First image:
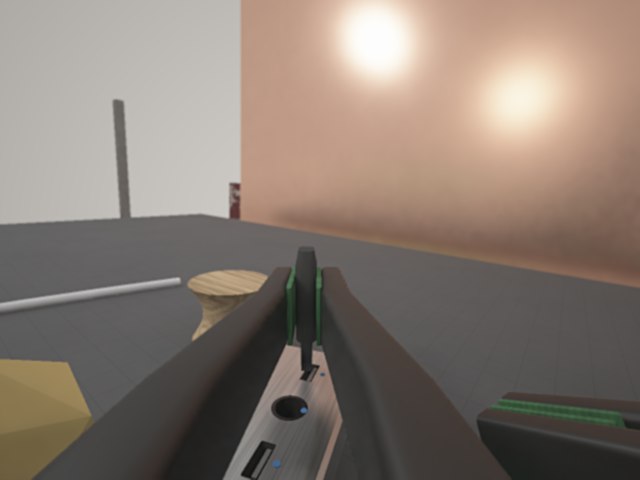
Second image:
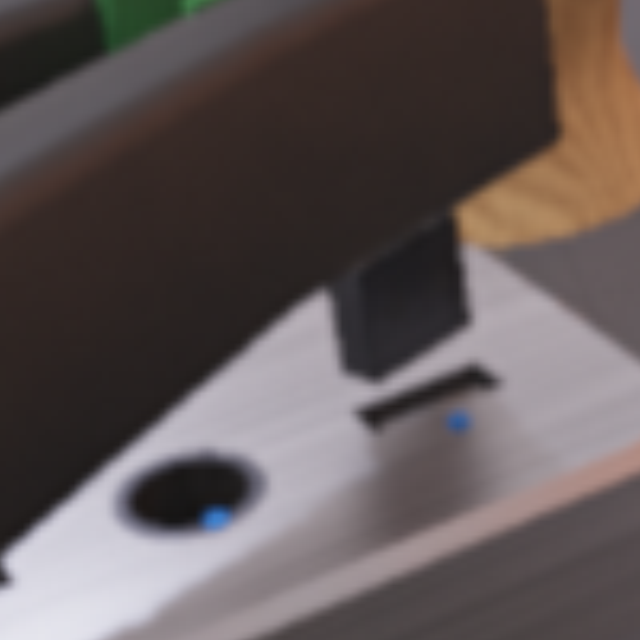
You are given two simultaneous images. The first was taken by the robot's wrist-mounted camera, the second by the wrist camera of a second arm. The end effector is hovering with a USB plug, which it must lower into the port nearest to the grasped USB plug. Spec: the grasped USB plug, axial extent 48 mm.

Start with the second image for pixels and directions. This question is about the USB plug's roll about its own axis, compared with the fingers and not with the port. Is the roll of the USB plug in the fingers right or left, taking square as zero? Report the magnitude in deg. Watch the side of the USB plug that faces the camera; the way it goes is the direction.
0 deg
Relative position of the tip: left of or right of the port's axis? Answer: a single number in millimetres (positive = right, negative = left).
-1.1
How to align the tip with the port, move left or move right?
Right
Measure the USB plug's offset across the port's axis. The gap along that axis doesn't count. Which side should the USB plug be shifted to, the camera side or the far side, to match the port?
The camera side, 1.0 mm.
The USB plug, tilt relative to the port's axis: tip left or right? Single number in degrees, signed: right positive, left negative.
1
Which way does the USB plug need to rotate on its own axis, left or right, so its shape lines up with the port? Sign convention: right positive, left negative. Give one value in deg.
-17
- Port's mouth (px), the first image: (310, 372)
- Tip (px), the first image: (307, 363)
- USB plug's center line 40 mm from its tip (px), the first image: (306, 268)
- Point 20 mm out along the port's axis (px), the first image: (312, 327)
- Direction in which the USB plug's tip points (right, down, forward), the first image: [0.00, 0.99, 0.16]
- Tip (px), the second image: (408, 350)
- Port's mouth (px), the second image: (427, 397)
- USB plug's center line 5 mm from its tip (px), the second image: (400, 297)
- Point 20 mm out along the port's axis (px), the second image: (401, 185)
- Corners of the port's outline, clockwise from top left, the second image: (347, 411), (476, 360), (507, 384), (377, 436)
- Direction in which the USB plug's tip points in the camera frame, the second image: [0.07, 0.84, 0.54]
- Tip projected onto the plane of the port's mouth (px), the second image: (413, 393)
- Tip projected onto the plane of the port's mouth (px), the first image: (306, 372)
